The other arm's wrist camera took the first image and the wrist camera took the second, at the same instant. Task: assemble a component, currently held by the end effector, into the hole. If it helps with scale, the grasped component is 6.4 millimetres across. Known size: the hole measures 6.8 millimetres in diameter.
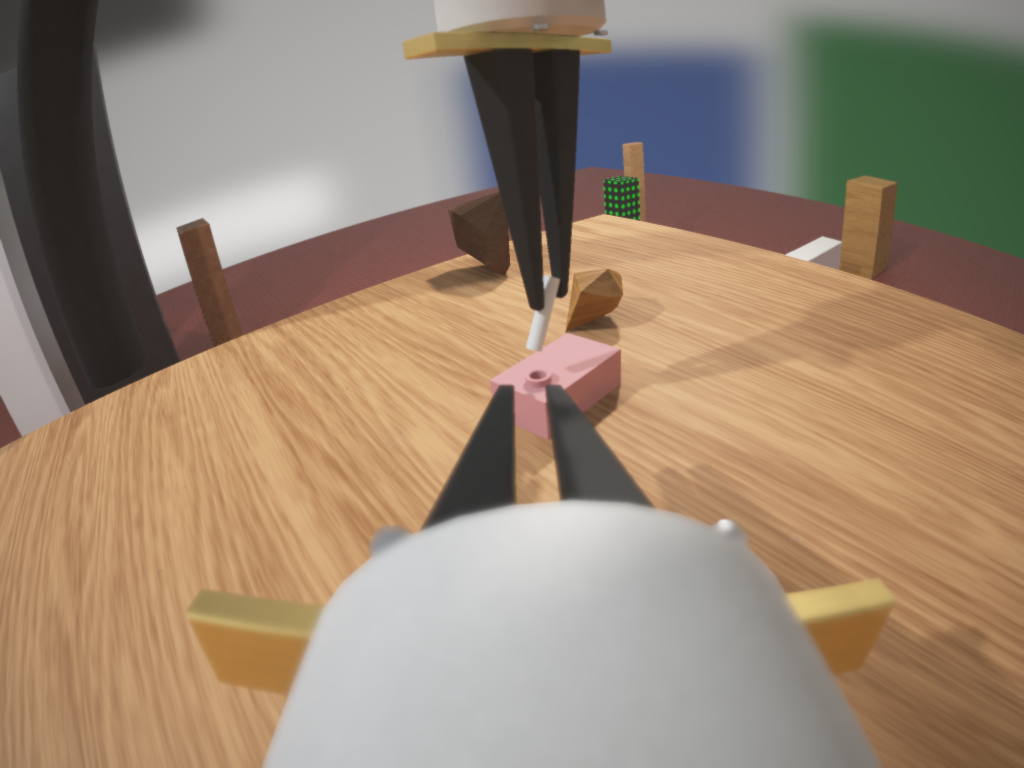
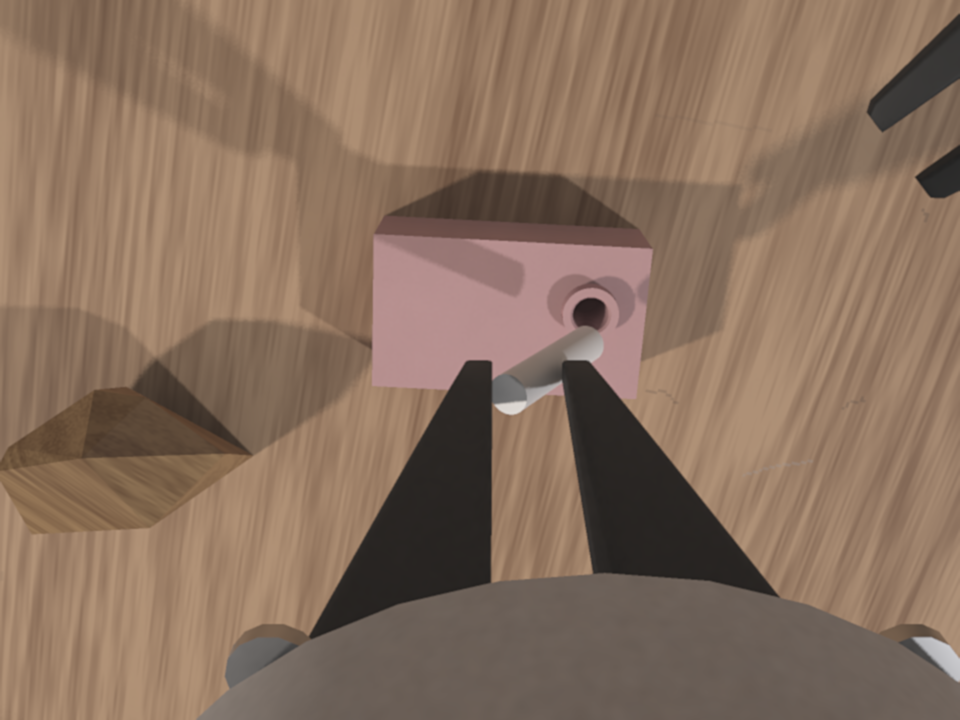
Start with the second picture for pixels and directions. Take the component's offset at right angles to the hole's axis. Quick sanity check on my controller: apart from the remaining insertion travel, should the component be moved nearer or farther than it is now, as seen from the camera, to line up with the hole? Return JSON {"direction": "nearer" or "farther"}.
{"direction": "nearer"}

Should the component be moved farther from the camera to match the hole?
No

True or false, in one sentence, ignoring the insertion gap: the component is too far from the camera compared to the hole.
True, it is too far from the camera.

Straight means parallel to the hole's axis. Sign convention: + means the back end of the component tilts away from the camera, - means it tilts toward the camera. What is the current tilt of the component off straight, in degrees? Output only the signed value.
-10.9

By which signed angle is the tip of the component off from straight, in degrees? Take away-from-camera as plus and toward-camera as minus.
+10.9°

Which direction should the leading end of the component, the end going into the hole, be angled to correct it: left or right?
left

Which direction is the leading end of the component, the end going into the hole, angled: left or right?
right

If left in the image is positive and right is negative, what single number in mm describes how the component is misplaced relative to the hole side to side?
+2 mm

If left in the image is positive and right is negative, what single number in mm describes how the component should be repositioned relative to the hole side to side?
-2 mm
